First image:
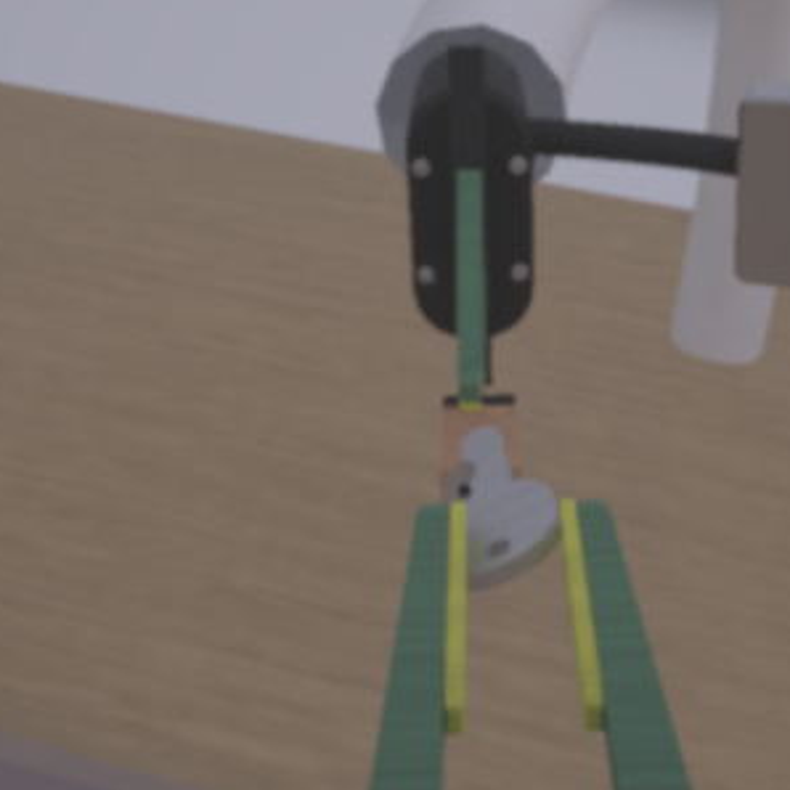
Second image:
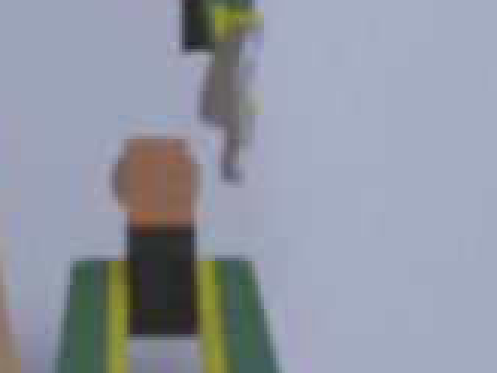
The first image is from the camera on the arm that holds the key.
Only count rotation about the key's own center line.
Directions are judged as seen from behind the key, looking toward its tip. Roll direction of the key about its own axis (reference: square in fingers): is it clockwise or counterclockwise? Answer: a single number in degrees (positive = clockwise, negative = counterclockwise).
-23
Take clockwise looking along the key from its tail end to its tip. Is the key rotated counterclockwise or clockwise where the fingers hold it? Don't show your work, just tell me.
counterclockwise
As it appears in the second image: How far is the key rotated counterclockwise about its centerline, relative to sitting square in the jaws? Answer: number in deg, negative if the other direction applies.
-23
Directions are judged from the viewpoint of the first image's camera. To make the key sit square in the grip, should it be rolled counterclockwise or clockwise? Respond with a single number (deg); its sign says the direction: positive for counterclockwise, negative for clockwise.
-23
